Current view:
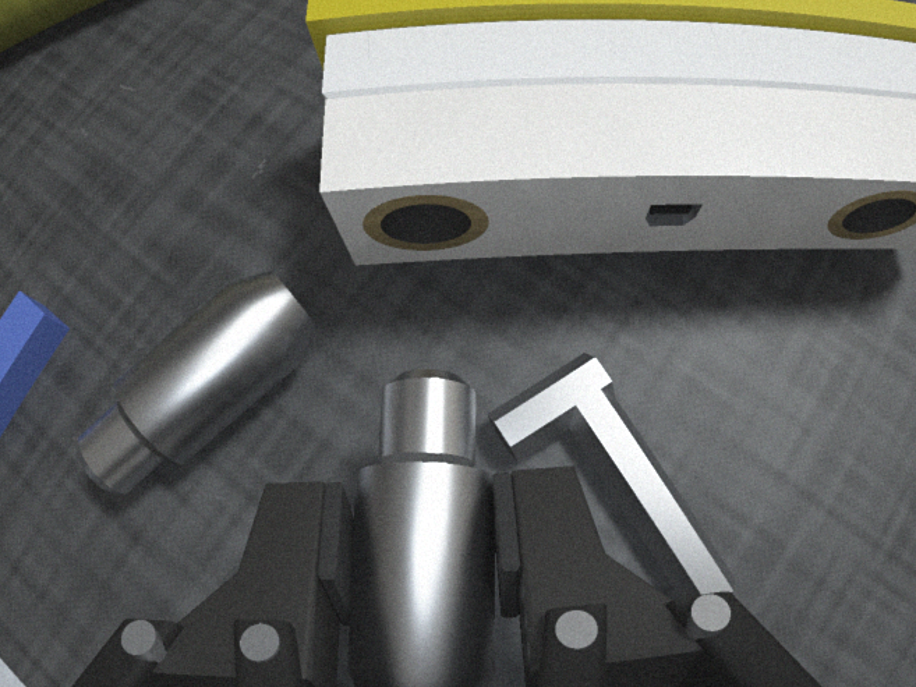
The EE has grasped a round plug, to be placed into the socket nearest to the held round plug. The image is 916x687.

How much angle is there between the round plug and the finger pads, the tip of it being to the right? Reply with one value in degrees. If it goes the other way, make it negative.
4

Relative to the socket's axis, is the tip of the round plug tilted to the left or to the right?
Right

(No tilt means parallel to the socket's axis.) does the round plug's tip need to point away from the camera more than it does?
no

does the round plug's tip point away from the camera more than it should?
yes

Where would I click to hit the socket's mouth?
(425, 224)

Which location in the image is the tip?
(429, 380)

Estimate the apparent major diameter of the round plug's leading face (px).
65

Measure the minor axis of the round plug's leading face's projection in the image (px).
22

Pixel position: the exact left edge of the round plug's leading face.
(396, 379)

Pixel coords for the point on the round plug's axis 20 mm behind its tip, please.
(424, 521)

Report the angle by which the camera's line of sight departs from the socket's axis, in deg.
64

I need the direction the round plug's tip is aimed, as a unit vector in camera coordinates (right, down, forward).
[0.02, -0.93, 0.36]

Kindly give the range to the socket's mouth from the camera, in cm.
10.8 cm

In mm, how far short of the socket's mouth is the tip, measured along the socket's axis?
24 mm

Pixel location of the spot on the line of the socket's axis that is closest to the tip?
(429, 380)

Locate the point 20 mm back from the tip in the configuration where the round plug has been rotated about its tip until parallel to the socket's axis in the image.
(433, 522)

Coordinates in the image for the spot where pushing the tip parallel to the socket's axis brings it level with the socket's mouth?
(425, 224)
